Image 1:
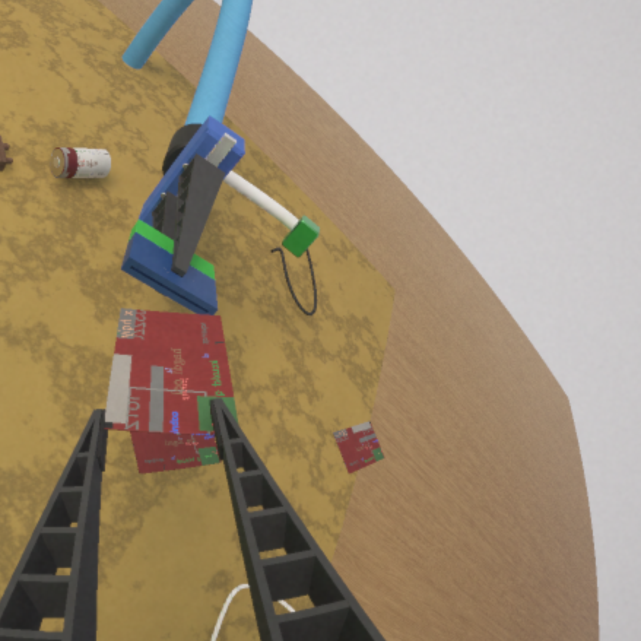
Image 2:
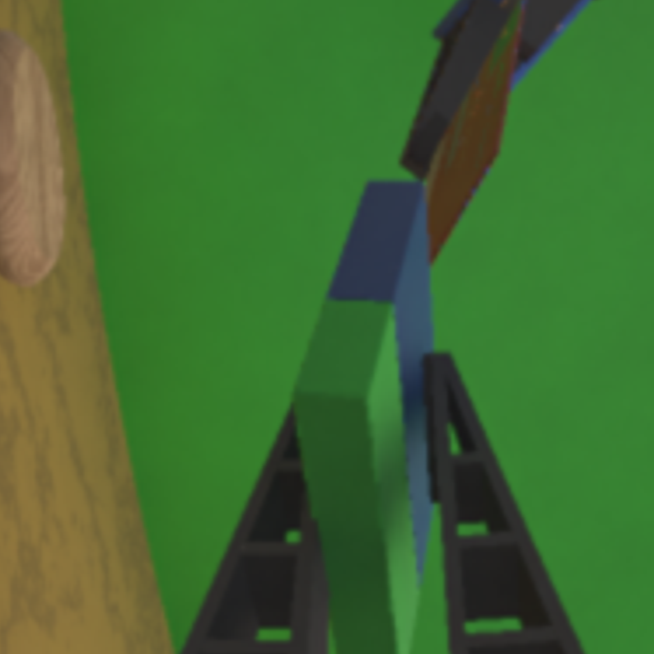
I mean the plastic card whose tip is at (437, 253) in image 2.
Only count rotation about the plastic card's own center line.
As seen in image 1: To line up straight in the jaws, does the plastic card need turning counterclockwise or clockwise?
counterclockwise
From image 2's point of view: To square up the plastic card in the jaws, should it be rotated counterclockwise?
no
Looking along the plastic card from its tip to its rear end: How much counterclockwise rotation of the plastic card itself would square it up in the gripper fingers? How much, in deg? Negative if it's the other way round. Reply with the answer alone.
-9.8
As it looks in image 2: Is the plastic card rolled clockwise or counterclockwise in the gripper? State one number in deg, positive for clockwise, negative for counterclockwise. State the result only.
-9.8
